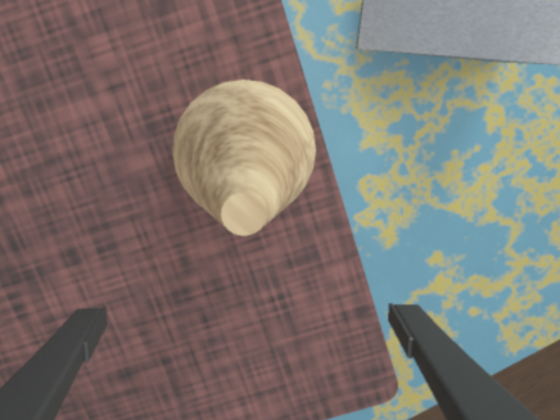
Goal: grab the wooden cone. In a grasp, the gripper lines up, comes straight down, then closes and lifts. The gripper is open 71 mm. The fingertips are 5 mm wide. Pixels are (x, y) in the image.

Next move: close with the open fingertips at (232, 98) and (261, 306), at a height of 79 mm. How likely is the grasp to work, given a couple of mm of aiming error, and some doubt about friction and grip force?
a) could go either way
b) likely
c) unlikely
b
